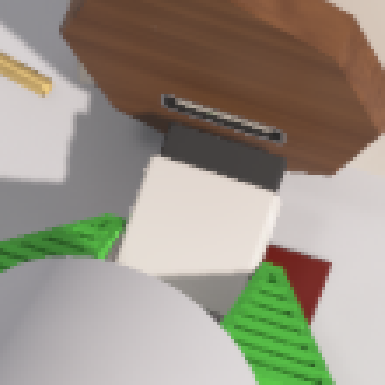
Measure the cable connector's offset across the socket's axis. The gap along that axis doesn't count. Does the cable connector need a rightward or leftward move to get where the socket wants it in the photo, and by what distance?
Leftward, 3.3 mm

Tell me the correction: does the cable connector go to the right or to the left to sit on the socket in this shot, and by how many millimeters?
To the left, 3.3 millimeters

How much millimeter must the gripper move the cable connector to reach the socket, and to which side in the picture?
3.3 mm to the left

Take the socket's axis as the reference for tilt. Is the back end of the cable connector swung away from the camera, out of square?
Yes

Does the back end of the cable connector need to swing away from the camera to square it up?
No

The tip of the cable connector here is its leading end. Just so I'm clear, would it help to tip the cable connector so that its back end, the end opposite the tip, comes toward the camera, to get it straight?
Yes

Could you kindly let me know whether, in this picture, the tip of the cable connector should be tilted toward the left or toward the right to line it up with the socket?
The tip should be tilted toward the right.

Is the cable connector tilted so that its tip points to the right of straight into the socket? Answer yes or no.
no
